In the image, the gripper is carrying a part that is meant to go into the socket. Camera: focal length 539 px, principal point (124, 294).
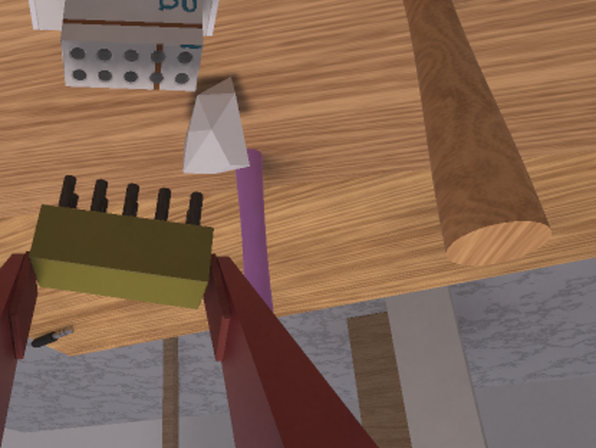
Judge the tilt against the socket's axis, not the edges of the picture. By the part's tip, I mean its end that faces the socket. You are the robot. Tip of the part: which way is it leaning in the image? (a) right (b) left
a
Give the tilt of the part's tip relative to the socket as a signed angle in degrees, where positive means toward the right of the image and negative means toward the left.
+6°
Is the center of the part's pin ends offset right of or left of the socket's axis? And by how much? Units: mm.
2 mm right
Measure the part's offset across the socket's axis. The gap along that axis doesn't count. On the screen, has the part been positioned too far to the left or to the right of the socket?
It has been positioned too far to the right.
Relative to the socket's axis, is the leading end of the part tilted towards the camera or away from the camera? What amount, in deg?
3° towards
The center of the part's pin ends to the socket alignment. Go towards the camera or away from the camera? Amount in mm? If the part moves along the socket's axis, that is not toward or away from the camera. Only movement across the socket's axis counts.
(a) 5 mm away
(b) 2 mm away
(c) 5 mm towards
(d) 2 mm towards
a
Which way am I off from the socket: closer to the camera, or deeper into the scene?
Closer to the camera.
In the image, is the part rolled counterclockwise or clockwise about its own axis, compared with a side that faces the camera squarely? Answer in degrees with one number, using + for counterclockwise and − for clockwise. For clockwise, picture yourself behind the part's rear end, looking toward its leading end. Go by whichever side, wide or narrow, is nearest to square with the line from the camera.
4
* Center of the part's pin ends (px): (133, 195)
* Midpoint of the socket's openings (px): (131, 67)
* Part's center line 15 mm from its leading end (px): (124, 247)
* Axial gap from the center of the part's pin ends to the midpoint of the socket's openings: 50 mm
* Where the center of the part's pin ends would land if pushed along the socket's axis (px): (138, 54)
